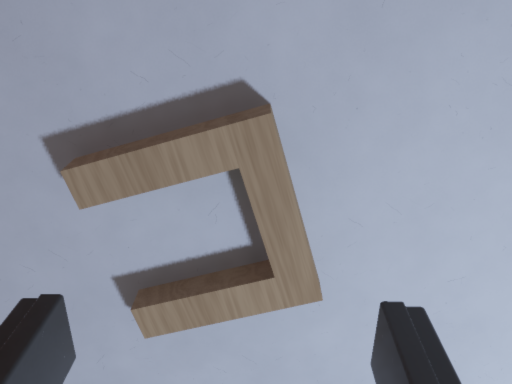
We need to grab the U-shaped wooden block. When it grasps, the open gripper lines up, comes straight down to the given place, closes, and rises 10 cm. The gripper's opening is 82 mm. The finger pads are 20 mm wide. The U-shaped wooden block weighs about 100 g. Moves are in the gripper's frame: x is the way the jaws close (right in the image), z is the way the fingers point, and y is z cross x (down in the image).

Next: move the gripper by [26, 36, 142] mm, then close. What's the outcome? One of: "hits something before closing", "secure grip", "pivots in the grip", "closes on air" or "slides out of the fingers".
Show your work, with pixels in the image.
Open fingertips: [220, 208] and [358, 211]
Their height above the table: 13 mm
Way in: clear.
The fingers overlap it by 9 mm from their tips.
Width at the pads: 30 mm
Once gripped, the pads press on it head-on.
Weight: about 100 g
Center of mass: [219, 226], 38 mm horizontally from the middle of where it's gripped
The pads can hold that.
Answer: secure grip

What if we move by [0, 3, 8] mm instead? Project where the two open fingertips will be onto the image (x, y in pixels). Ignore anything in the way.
[82, 315] and [367, 322]

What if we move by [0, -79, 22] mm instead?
[52, 6] and [395, 11]

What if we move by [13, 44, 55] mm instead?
[169, 318] and [362, 322]

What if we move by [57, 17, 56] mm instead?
[274, 265] and [480, 270]
